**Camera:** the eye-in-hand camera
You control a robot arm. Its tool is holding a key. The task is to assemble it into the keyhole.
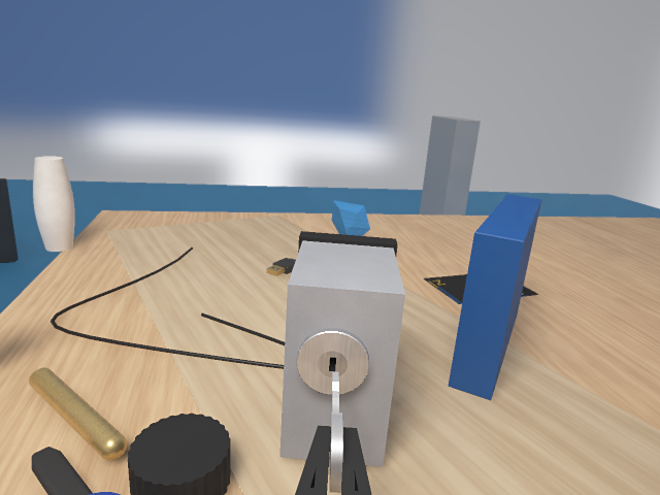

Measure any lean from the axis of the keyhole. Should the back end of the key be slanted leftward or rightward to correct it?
It should be slanted leftward.
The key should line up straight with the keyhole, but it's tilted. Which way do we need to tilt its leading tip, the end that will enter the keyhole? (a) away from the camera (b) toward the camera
a
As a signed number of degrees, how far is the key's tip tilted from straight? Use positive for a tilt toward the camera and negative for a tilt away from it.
+2°
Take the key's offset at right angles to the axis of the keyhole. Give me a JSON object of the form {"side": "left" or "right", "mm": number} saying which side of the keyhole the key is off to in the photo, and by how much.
{"side": "right", "mm": 1.4}
